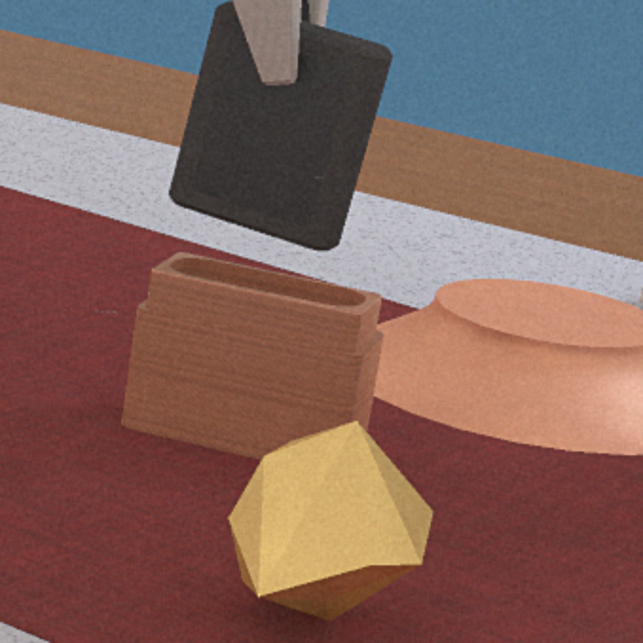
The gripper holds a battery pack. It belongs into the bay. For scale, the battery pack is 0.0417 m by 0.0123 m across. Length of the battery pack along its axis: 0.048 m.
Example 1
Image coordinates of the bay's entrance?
[267, 281]

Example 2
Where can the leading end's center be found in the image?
[251, 224]

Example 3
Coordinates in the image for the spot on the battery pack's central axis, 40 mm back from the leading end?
[296, 58]

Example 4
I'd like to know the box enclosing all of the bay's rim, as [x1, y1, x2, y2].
[169, 258, 366, 306]

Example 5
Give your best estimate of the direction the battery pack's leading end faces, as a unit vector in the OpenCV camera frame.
[-0.21, 0.89, 0.40]

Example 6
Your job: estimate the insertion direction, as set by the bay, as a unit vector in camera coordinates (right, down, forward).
[-0.11, 0.92, 0.37]

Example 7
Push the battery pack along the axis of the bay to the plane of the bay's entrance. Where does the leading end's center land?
[244, 270]

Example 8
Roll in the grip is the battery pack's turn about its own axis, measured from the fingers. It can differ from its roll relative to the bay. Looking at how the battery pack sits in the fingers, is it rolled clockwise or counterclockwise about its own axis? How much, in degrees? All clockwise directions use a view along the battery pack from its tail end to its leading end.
0°

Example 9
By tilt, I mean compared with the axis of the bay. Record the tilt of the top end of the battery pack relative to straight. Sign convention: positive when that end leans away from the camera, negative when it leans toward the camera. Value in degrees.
-2°

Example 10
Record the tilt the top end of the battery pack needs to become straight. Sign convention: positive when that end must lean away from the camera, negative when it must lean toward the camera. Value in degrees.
2°

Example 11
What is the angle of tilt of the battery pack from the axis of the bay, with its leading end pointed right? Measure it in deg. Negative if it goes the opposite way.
-6

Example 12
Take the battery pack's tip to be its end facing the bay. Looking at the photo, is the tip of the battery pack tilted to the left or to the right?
To the left.

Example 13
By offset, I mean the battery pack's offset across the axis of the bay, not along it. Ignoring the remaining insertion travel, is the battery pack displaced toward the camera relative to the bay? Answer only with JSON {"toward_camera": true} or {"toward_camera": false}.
{"toward_camera": false}

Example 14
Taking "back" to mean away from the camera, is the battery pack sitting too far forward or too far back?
too far back

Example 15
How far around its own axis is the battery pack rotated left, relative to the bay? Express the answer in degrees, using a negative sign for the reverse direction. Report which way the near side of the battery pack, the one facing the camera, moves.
0

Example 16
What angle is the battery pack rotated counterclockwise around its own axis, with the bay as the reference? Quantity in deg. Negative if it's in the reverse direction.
0

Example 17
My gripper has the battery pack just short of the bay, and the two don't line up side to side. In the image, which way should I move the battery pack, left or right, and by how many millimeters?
Right, 5.5 mm

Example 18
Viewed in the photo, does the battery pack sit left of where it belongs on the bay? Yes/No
Yes
